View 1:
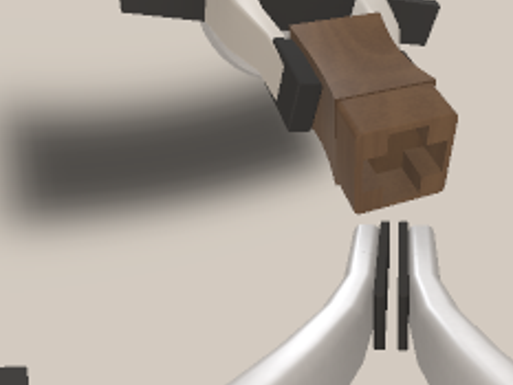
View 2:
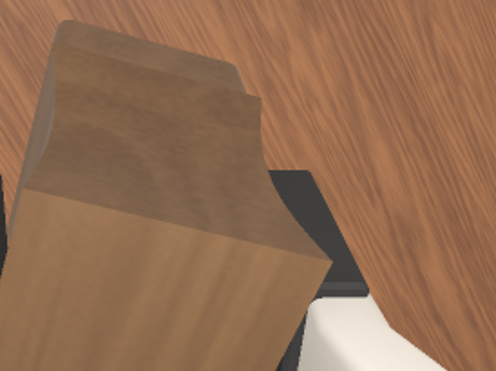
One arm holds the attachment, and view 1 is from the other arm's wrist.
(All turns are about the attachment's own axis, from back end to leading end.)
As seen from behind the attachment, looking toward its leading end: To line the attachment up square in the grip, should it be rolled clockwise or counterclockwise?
Counterclockwise
